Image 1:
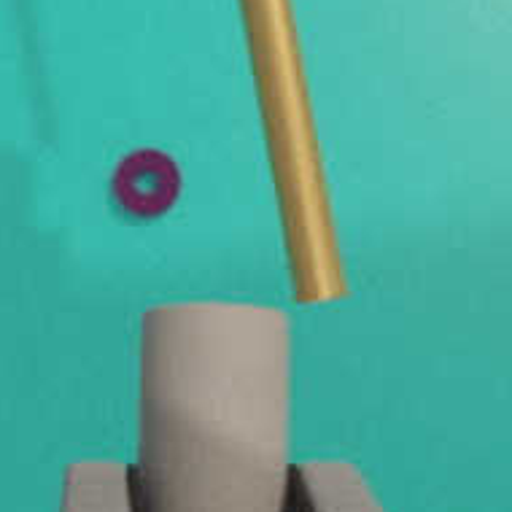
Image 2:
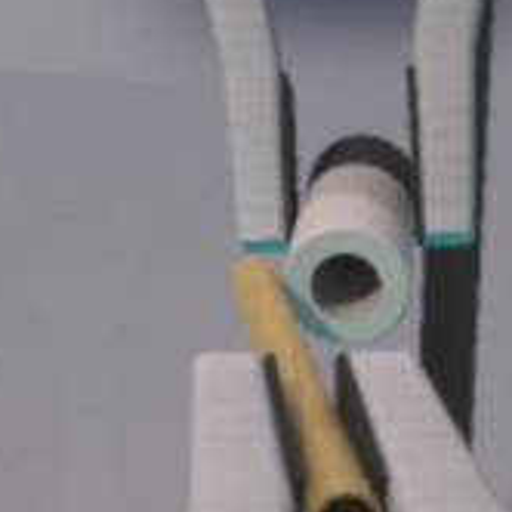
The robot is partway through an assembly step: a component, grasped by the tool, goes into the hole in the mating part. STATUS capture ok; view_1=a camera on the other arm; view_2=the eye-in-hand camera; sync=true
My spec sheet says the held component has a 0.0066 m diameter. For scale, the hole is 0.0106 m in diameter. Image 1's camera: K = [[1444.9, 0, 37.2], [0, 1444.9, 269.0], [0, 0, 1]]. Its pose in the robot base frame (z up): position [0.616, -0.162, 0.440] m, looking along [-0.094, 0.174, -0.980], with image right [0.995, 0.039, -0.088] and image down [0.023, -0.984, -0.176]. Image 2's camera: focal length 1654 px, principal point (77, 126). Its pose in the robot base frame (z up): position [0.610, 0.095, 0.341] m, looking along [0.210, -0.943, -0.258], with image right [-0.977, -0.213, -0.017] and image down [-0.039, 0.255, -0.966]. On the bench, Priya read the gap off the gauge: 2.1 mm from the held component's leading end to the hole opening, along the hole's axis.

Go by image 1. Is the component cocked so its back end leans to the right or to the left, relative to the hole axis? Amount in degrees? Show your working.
Tip at (321, 299)
30 mm back along its center line: (277, 69)
If it were straight, that would be at (322, 72)
The difference has a component of 45.6 px to the left
At about 7.87 px/mm, that's 45.6 / 7.87 = 5.8 mm
Its back end leans asin(5.8 / 30) = 11° that way, so its tip points to the right
So: Left, 11°
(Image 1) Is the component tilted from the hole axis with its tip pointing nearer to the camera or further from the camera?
Further
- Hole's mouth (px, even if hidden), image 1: (214, 315)
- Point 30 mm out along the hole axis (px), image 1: (218, 90)
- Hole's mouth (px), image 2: (346, 287)
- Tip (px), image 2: (252, 278)
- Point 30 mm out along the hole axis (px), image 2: (332, 370)
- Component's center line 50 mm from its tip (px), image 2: (292, 382)
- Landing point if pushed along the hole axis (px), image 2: (254, 273)
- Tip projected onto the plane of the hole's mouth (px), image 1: (321, 316)
